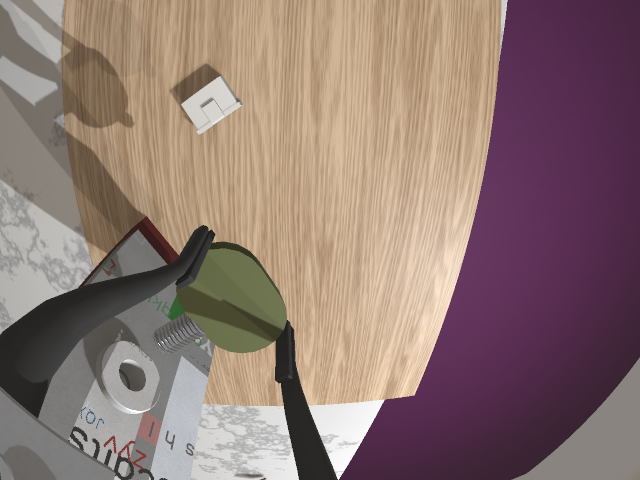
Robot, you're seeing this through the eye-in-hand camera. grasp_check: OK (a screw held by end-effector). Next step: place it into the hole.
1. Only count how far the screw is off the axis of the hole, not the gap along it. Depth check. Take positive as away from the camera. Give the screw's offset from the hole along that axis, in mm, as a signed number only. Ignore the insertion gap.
+13.1
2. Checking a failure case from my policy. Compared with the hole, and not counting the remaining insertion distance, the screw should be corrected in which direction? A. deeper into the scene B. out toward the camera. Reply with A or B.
B
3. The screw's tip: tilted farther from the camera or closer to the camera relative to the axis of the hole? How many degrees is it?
13 degrees closer
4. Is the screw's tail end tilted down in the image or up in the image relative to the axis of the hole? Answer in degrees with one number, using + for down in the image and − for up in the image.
-2
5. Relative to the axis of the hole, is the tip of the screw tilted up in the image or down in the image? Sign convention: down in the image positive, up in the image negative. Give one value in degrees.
+2
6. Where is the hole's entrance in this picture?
[132, 375]
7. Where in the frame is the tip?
[162, 342]
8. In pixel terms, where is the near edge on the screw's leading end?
[155, 345]
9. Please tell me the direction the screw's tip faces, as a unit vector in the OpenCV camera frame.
[-0.86, 0.51, -0.08]
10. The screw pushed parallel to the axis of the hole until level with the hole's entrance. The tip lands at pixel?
[149, 349]
